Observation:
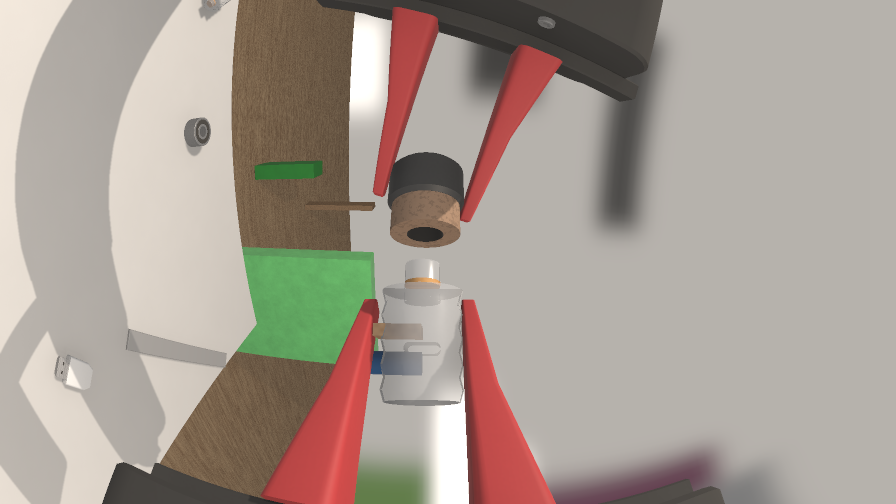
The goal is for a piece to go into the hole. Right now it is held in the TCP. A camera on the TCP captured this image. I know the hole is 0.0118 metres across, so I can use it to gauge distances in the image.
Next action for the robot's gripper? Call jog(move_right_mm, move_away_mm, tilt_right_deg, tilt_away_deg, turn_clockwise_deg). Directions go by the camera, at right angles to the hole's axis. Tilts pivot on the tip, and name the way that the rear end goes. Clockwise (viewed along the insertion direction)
jog(0.5, 3.9, 0, 0, 0)
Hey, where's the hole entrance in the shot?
(425, 234)
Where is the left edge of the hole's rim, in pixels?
(406, 234)
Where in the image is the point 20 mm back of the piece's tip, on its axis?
(422, 331)
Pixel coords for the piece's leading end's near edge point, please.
(422, 258)
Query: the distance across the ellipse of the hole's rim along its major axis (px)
37 px
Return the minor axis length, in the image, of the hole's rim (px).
15 px
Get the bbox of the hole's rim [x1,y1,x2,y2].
[406, 226, 443, 241]
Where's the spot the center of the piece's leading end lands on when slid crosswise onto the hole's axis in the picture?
(424, 268)
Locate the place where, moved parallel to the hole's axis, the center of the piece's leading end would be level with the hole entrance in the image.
(423, 229)
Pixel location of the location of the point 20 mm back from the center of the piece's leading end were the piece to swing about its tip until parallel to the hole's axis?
(421, 331)
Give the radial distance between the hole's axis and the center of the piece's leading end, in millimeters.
4 mm
